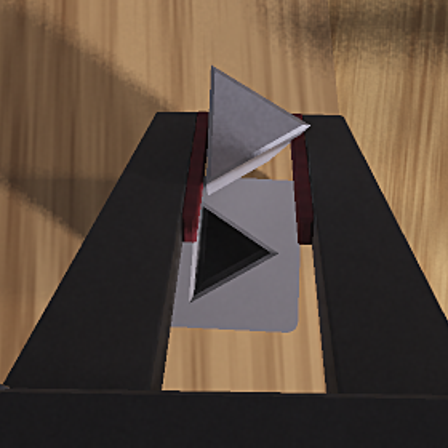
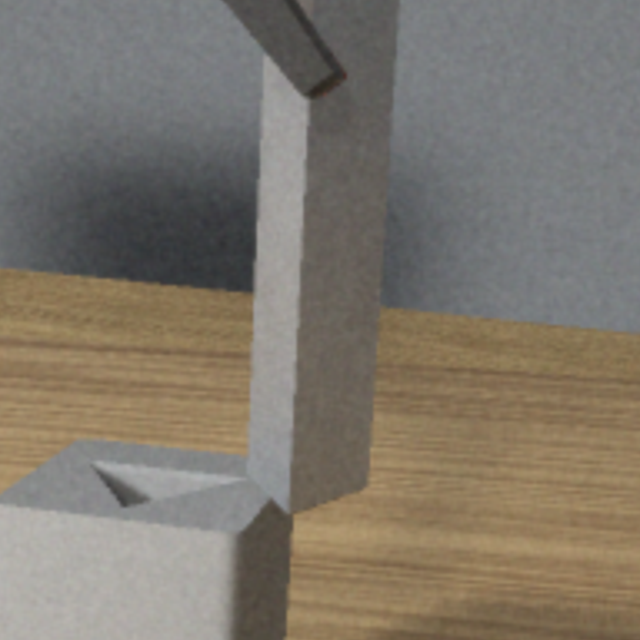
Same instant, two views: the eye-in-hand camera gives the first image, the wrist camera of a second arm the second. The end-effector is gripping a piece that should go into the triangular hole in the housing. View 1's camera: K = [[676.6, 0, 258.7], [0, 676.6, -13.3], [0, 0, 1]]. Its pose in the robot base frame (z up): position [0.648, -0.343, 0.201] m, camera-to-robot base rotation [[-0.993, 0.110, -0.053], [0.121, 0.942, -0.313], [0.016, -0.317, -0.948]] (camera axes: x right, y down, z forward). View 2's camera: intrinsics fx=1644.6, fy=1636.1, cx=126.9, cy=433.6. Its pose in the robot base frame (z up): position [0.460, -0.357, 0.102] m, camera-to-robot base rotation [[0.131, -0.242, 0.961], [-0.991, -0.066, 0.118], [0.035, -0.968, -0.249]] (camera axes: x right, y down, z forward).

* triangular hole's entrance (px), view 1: (221, 250)
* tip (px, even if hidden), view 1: (229, 160)
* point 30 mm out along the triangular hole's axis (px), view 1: (215, 259)
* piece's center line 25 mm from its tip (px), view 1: (232, 151)
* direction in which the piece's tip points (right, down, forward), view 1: [-0.07, 0.31, 0.95]
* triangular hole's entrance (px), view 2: (152, 481)
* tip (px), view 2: (300, 495)
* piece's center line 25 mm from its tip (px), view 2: (311, 293)
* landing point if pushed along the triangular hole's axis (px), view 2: (300, 500)
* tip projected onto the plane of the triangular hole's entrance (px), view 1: (229, 160)

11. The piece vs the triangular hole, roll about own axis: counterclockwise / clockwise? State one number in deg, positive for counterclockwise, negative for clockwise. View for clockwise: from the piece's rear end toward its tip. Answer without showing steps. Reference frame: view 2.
1.8

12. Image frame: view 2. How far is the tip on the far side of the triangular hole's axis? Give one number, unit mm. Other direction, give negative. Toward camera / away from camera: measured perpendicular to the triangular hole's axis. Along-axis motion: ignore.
-5

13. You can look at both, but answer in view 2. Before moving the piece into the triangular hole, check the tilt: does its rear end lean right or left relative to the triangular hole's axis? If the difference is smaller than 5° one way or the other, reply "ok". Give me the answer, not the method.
ok

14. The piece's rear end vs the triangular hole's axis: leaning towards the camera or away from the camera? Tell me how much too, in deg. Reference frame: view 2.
2.9° towards

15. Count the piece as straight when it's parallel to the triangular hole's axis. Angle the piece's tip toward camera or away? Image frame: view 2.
toward

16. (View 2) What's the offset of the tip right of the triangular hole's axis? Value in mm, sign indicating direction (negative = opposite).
18

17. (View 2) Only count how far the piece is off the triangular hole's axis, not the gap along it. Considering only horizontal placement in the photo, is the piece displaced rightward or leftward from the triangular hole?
It's displaced rightward.
